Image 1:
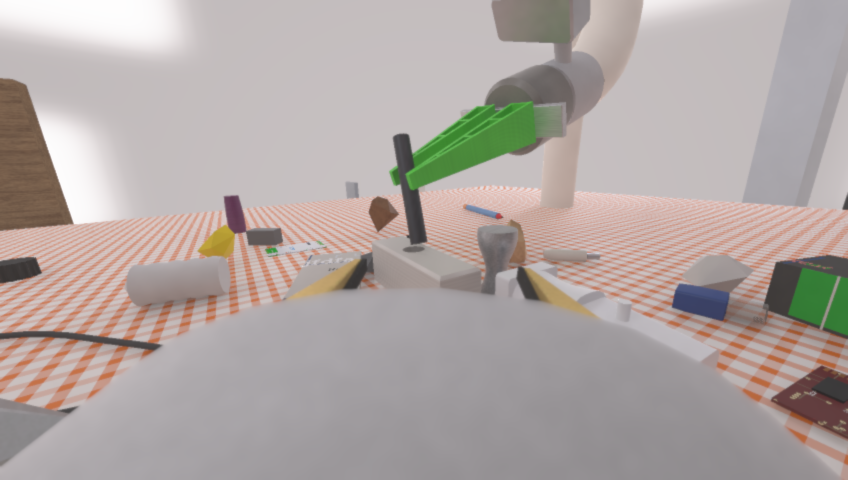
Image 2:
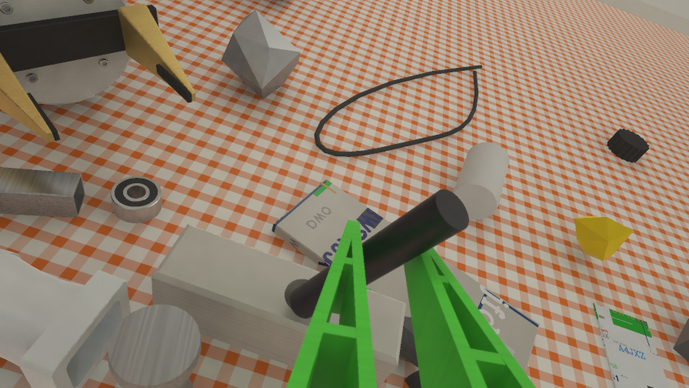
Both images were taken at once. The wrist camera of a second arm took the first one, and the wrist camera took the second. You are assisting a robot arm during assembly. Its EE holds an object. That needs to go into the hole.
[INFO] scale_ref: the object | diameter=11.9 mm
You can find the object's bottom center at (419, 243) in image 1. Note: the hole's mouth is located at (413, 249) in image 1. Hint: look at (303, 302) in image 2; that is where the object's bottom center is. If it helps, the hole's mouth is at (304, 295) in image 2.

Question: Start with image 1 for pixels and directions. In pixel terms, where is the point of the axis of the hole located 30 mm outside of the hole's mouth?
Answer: (411, 204)
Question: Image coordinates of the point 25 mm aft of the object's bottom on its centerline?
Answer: (413, 207)
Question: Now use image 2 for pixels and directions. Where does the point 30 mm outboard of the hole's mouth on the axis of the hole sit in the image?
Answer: (322, 250)
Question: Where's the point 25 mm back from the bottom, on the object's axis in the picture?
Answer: (341, 278)
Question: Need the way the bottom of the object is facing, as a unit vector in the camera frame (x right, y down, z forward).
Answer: [-0.57, 0.48, 0.66]
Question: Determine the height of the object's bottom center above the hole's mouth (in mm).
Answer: 3.2
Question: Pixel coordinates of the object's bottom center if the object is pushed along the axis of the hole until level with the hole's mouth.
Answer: (301, 307)
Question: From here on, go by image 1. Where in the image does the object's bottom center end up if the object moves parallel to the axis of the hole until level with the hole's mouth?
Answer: (419, 247)
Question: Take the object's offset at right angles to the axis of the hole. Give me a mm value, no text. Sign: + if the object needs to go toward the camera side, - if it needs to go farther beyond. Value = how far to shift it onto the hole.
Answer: 2.8
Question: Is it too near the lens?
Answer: No
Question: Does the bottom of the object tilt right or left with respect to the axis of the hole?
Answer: right
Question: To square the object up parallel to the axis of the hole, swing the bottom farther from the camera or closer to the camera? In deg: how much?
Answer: 19° farther
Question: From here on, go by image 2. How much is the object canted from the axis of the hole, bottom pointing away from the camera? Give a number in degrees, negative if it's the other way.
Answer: +1
